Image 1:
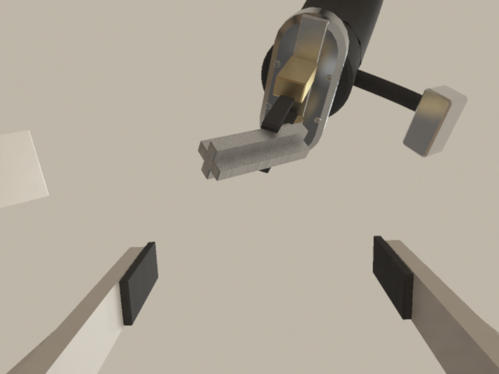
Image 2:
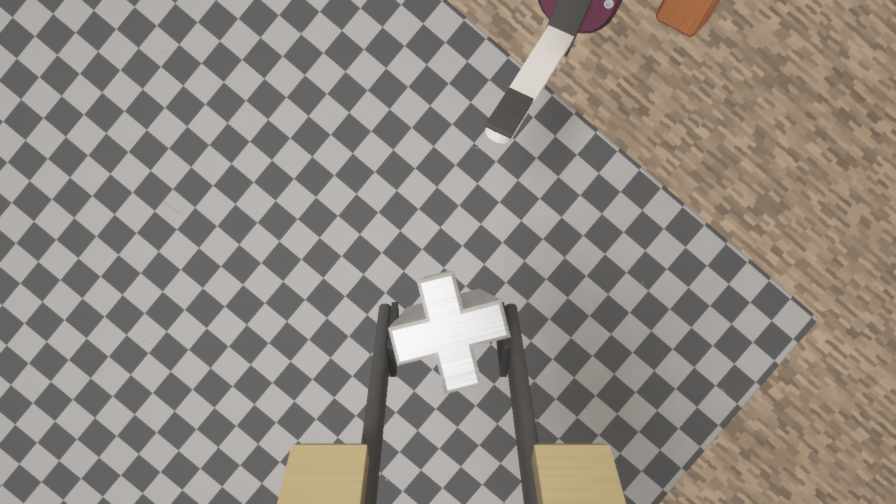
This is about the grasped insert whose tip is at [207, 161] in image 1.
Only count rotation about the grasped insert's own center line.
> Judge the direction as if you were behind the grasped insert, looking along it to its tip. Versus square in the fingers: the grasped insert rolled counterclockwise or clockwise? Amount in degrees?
counterclockwise, 14 deg

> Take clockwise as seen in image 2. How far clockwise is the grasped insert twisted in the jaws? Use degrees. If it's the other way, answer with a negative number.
-14
